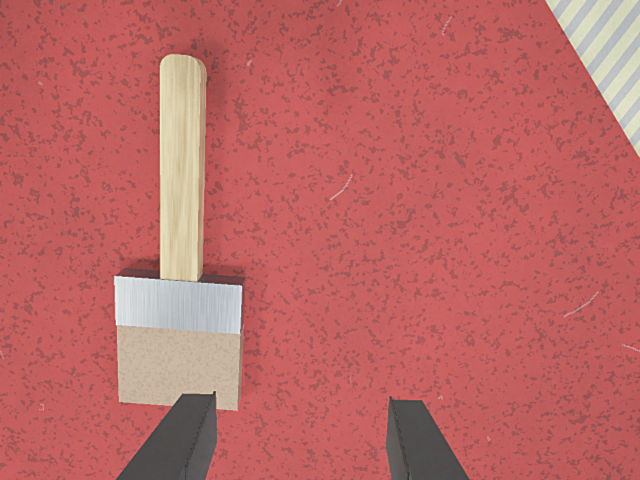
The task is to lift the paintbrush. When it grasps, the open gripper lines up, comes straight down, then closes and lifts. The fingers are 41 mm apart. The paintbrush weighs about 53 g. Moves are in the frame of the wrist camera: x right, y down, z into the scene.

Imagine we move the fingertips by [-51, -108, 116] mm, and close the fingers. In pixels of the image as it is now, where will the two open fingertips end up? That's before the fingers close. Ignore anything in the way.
[157, 99] and [245, 102]

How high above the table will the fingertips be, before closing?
3 mm

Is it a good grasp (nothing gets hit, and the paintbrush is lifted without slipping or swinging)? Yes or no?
Yes
